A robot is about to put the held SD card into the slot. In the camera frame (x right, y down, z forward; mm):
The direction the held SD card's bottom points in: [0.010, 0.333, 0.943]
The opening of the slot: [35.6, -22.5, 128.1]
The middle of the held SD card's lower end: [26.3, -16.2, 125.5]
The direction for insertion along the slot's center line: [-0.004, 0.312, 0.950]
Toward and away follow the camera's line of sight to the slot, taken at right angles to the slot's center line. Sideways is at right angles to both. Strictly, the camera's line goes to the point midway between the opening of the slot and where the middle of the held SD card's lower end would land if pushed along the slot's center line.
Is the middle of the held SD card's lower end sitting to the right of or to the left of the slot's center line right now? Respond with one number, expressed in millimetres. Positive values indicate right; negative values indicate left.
-5.0
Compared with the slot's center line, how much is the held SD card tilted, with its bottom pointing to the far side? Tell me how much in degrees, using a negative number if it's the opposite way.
-1
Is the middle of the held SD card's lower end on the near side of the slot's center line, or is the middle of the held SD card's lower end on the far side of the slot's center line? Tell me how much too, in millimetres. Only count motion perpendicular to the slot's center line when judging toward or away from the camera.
10.4 mm to the near side
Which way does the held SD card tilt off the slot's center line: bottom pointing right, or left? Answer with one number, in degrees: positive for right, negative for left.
1
